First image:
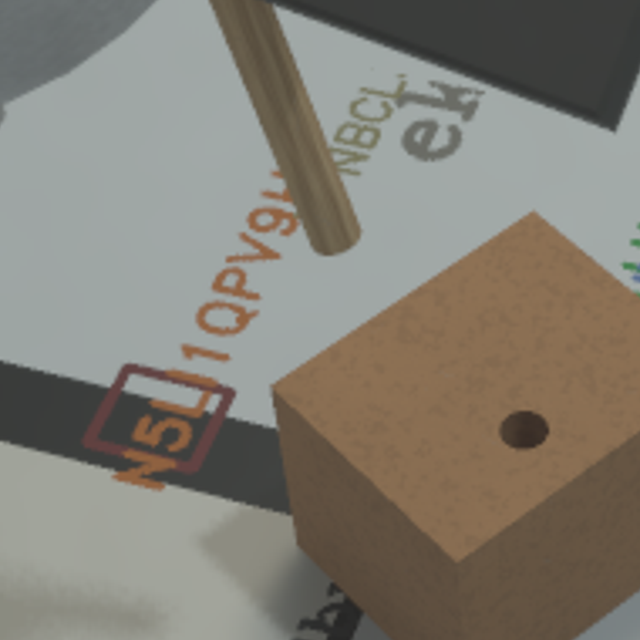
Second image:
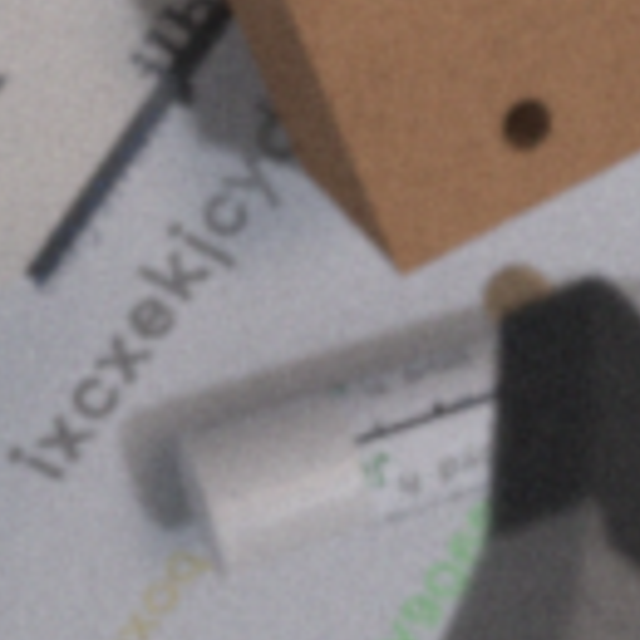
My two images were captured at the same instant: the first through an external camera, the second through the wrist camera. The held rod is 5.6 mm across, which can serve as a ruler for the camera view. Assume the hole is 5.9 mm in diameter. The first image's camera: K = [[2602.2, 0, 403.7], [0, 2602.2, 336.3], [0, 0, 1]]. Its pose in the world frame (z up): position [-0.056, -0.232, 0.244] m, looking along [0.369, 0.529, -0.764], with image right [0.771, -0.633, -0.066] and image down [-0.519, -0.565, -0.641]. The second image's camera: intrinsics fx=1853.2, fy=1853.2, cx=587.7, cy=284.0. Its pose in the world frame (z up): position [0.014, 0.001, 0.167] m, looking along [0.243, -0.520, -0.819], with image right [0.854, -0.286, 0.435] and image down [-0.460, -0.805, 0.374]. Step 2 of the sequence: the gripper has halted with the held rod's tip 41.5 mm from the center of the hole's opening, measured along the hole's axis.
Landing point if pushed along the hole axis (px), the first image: (366, 473)
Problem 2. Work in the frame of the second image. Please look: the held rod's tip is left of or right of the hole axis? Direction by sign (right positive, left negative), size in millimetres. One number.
-19.5
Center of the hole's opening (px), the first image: (524, 430)
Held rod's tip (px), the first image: (336, 237)
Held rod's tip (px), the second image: (515, 296)
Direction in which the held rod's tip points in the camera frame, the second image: [-0.28, -0.23, 0.93]
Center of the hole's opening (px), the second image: (526, 125)
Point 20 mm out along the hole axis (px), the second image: (612, 188)
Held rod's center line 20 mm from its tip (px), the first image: (277, 93)
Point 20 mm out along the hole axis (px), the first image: (518, 321)
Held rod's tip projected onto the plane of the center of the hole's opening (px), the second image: (348, 138)
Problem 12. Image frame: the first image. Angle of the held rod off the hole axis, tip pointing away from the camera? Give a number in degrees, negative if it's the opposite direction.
-7
